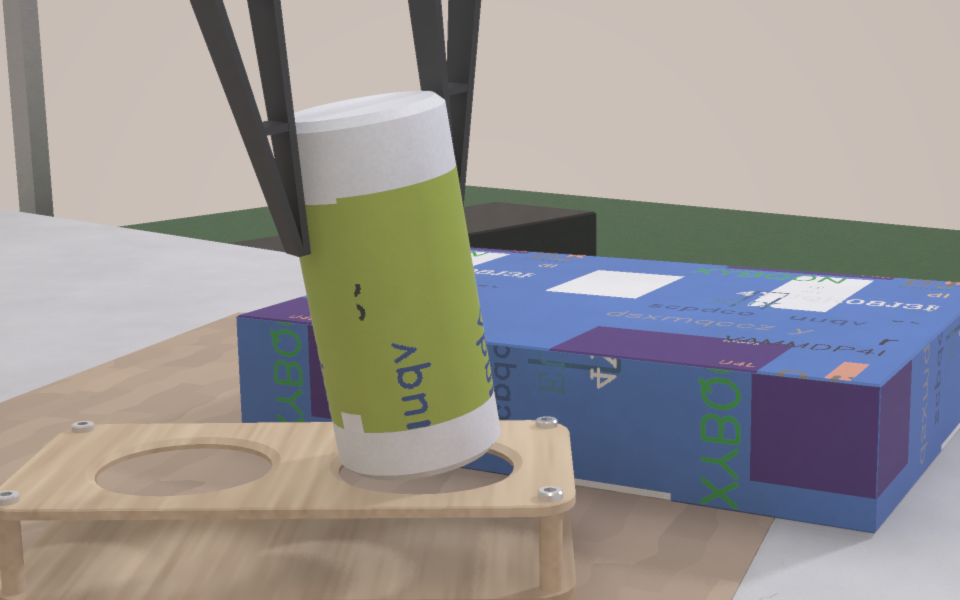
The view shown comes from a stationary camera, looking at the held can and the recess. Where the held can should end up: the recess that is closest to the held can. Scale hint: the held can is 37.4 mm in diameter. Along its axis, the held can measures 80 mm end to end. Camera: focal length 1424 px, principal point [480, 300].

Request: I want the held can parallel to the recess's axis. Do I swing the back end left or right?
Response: right
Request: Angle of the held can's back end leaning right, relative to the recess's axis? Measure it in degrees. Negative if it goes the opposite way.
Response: -8
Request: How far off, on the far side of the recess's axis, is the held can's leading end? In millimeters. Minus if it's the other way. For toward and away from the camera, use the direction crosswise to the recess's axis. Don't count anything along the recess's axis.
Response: 0
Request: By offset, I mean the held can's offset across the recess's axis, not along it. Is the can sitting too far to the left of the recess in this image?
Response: Yes
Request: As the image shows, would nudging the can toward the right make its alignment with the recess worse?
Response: No
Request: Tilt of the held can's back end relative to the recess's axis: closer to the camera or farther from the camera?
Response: closer
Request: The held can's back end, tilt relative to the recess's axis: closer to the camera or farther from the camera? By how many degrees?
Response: 3° closer
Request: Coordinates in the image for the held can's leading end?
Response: [421, 450]
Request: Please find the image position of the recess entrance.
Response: [426, 462]
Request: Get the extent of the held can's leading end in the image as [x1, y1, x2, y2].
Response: [350, 423, 492, 480]
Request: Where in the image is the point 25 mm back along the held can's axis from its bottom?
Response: [402, 347]
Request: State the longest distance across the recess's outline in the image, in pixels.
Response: 175
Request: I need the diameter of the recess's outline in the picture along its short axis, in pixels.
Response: 53
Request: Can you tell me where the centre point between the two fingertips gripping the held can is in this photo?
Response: [377, 231]
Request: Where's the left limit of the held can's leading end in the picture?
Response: [350, 462]
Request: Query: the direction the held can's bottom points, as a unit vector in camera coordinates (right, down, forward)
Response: [0.16, 0.95, 0.25]
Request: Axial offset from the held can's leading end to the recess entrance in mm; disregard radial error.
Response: 3 mm
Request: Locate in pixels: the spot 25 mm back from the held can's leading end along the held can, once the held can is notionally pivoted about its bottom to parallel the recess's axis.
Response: [418, 344]
